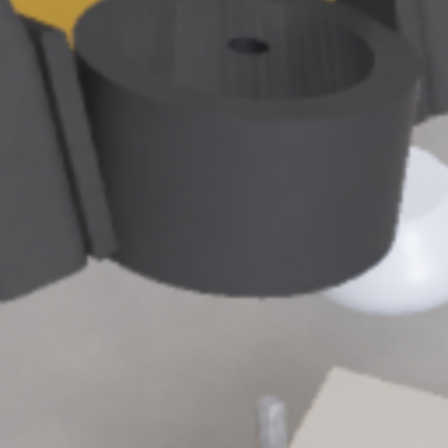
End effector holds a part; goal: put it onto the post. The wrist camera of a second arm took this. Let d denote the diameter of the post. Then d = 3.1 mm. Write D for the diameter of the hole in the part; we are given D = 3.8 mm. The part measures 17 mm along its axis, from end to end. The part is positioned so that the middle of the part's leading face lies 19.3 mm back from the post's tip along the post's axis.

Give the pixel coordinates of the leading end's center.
(231, 219)

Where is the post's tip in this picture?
(269, 400)

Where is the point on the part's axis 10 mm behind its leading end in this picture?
(241, 120)

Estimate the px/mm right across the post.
10.1

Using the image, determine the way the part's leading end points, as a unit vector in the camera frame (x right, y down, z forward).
[-0.11, 0.80, 0.59]

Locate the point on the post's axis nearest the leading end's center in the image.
(258, 221)

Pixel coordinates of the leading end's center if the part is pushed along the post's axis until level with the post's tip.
(243, 397)

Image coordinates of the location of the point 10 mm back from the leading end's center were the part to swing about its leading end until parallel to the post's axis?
(225, 118)

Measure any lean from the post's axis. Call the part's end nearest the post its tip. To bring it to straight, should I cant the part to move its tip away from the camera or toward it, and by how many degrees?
Tip toward the camera, 2.1°

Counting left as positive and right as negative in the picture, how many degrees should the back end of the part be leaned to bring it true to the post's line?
8.4°

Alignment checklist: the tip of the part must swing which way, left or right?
right
